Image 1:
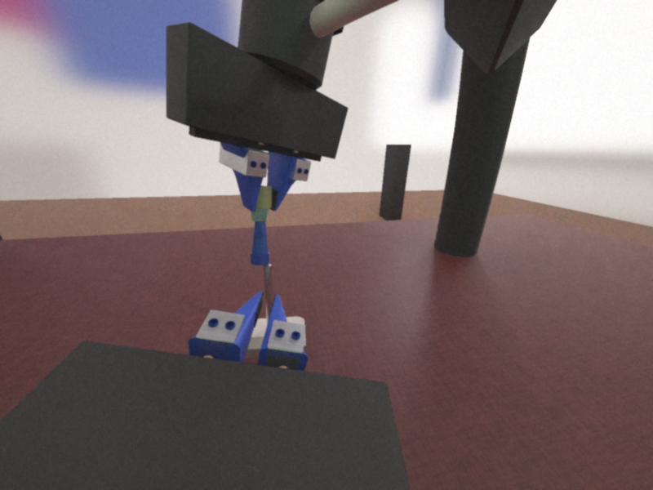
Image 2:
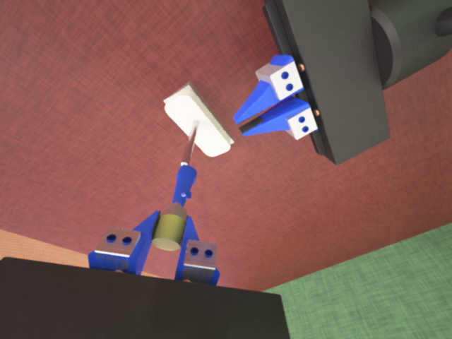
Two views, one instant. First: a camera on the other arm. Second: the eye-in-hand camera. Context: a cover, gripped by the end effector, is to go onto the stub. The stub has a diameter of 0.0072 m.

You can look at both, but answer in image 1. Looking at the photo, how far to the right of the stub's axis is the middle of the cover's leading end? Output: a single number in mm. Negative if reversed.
-6.5
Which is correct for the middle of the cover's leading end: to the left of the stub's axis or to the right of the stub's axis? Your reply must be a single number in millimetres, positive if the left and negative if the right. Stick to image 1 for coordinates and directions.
6.5
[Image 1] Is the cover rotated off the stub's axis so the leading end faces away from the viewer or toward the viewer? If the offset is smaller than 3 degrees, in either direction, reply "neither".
neither
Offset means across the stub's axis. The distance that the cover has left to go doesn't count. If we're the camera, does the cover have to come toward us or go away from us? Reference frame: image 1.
toward us
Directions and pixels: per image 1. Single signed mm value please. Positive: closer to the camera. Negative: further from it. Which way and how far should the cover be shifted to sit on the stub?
2.5
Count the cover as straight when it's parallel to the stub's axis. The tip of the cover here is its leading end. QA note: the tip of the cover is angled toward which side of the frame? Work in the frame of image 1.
Left
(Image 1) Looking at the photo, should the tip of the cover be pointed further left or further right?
It should be pointed further right.
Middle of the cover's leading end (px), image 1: [259, 263]
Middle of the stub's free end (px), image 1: [267, 264]
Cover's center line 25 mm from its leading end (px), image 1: [260, 236]
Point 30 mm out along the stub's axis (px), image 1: [265, 231]
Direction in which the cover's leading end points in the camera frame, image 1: [-0.06, 0.98, 0.19]
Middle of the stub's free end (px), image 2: [184, 166]
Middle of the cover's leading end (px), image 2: [188, 171]
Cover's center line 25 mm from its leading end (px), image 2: [181, 193]
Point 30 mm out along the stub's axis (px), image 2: [176, 194]
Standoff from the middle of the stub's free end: 0.7 mm
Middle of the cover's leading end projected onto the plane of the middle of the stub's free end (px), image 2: [188, 171]
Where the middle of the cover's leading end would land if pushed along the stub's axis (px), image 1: [259, 263]
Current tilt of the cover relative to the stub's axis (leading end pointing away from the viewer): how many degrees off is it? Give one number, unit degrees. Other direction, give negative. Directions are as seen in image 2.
4
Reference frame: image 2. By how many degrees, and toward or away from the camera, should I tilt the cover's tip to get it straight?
4 degrees, toward the camera.
